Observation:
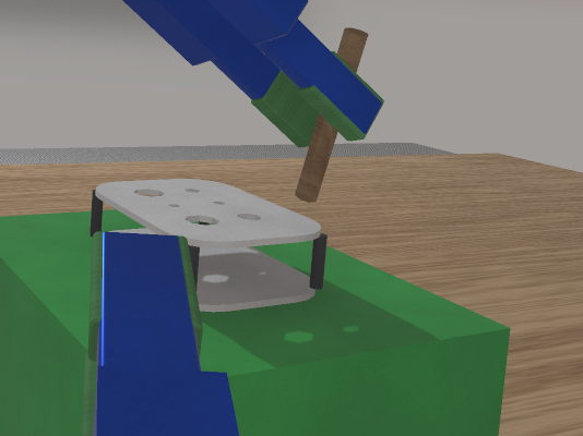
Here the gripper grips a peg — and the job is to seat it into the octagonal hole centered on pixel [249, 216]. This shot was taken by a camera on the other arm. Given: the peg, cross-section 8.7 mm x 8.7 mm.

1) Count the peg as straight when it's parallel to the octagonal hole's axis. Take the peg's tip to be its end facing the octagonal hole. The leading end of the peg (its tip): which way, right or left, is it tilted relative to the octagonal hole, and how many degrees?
Left, 10°

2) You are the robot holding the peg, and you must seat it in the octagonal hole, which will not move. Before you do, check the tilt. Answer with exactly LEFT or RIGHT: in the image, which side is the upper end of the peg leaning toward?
RIGHT

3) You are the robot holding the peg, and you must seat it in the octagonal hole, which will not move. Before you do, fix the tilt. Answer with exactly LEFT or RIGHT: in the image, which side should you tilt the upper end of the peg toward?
LEFT

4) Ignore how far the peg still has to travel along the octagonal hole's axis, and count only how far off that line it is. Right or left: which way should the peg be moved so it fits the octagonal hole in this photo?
left

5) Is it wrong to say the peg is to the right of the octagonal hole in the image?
No

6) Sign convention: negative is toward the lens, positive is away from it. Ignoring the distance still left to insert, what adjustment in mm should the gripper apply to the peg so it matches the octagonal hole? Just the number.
-17

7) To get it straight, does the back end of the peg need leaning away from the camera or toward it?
Away from the camera
